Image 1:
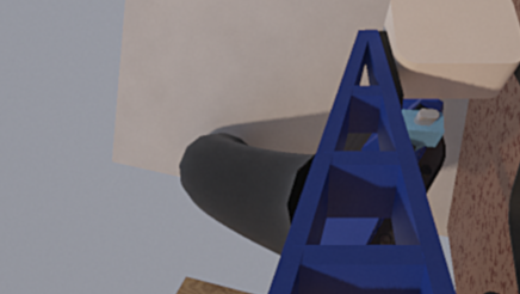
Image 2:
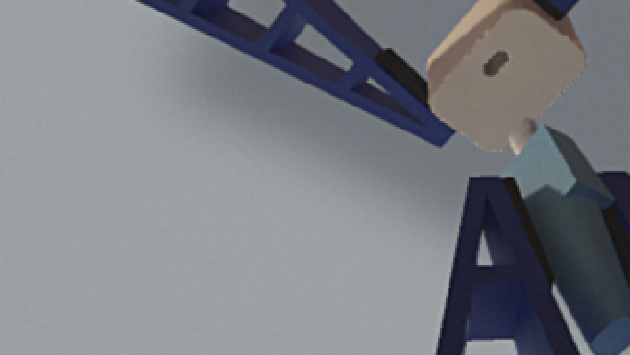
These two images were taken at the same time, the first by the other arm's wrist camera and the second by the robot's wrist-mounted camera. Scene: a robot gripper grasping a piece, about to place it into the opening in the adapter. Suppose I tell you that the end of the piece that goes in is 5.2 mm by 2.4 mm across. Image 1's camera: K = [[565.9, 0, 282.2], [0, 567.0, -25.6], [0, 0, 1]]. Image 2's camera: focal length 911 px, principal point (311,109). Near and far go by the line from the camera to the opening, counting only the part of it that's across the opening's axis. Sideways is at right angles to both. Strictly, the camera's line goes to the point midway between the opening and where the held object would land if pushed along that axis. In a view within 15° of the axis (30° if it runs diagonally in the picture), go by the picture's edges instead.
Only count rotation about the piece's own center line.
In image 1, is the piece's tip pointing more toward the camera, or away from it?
Toward
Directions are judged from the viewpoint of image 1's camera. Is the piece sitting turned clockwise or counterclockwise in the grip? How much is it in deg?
Counterclockwise, 31 deg
